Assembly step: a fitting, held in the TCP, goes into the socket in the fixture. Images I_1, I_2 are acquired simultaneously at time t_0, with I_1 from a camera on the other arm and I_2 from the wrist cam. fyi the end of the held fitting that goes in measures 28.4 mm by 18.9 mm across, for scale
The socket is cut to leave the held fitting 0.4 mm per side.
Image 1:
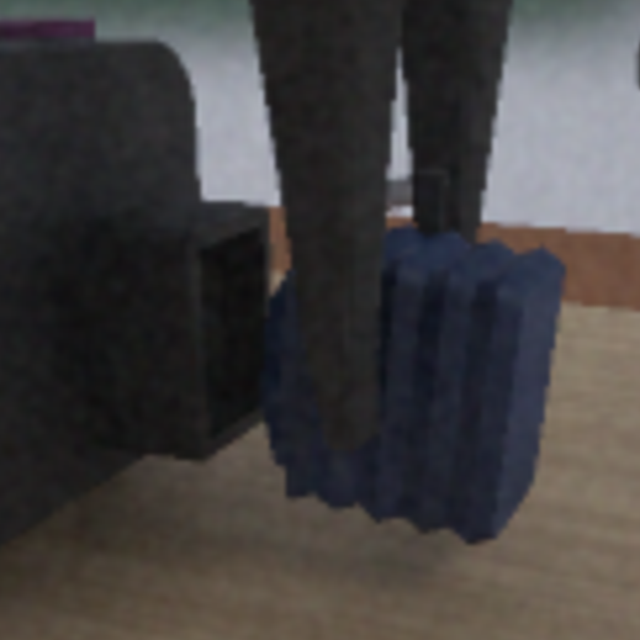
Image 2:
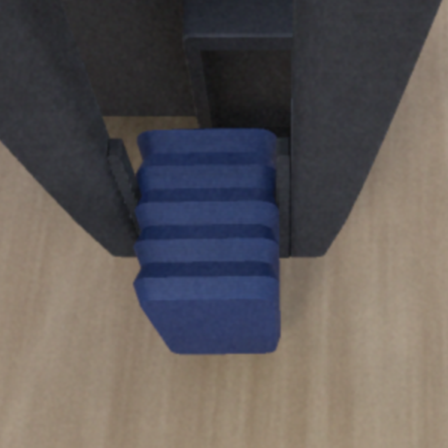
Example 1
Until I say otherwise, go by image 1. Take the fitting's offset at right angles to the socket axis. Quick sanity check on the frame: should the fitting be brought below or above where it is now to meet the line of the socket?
Above

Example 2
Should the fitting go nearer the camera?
No

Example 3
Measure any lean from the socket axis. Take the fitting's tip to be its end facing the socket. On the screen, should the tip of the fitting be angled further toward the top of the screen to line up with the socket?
No

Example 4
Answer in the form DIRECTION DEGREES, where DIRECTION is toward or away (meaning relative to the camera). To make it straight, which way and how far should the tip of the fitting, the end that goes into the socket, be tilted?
away 3

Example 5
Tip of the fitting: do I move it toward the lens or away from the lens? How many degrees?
Away from the lens, 3°
